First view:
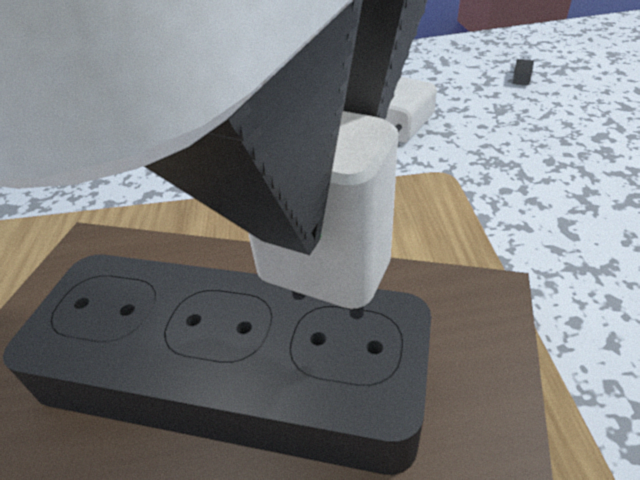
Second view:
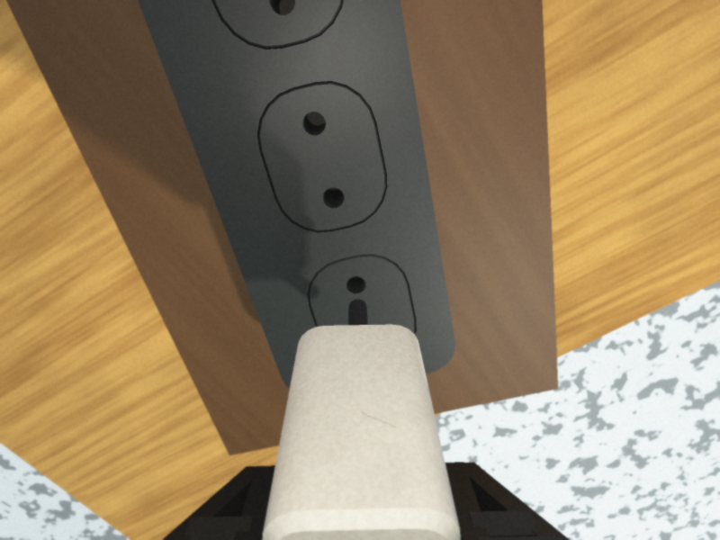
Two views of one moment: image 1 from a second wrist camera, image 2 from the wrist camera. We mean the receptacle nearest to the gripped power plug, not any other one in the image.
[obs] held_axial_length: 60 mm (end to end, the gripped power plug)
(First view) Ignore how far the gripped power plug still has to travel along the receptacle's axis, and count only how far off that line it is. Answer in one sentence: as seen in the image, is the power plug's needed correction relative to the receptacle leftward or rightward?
Its needed correction is rightward.
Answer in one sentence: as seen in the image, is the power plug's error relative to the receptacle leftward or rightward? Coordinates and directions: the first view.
Its error is leftward.
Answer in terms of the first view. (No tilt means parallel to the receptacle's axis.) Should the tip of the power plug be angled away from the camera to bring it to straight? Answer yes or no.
no
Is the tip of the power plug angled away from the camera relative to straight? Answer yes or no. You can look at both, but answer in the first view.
yes
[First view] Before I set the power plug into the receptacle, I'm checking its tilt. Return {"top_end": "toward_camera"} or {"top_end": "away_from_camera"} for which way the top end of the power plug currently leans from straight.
{"top_end": "toward_camera"}
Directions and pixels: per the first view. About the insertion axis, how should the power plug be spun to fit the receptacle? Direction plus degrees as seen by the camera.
CCW 12°
